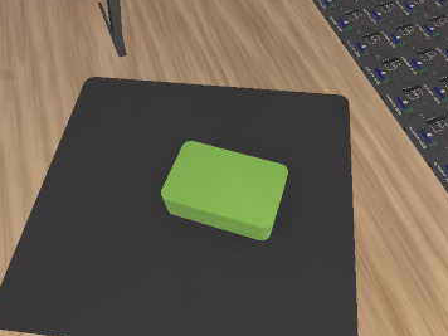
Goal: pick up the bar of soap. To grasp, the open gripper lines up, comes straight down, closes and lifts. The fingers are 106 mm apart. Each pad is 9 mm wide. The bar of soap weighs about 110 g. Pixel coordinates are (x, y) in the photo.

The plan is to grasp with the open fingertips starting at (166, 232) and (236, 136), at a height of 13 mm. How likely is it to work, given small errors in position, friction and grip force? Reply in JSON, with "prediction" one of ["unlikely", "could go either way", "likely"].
{"prediction": "likely"}
